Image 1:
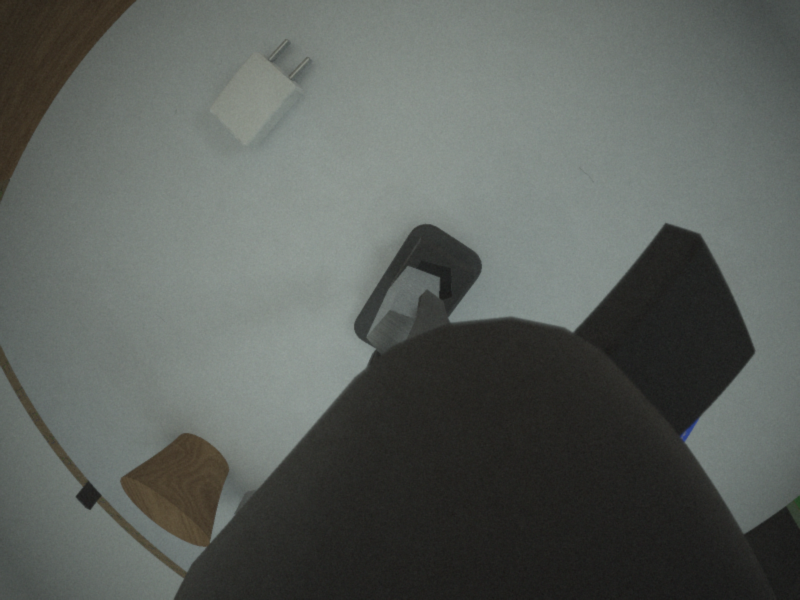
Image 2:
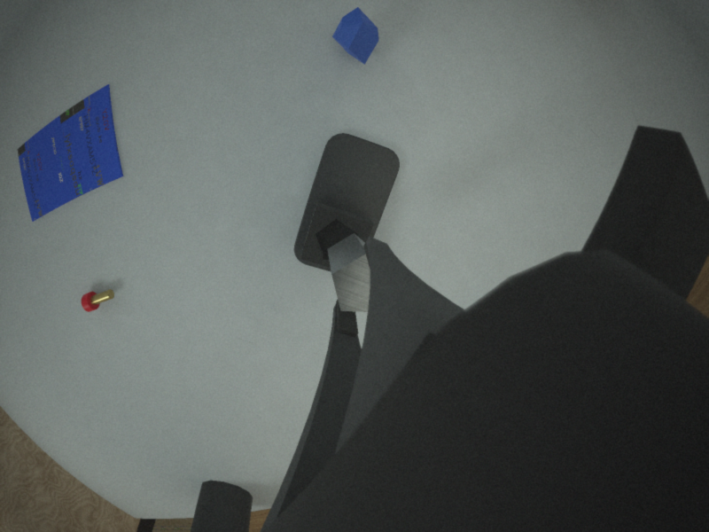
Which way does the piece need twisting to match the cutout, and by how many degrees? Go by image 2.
Counterclockwise, 5°

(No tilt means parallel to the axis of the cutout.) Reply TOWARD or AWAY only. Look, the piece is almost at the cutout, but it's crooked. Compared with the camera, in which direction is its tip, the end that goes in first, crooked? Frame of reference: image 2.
AWAY

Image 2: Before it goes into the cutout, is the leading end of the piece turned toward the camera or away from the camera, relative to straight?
away

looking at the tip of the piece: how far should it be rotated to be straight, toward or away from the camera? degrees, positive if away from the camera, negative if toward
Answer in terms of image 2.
-5°

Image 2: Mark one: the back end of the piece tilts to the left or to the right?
right

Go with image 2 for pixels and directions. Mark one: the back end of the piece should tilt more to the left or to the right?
left

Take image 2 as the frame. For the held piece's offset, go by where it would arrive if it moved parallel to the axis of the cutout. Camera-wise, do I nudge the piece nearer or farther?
nearer

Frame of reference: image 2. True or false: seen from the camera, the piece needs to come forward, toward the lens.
True

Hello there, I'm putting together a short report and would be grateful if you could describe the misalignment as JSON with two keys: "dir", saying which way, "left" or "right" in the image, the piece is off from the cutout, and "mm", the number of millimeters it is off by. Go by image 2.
{"dir": "right", "mm": 6.6}
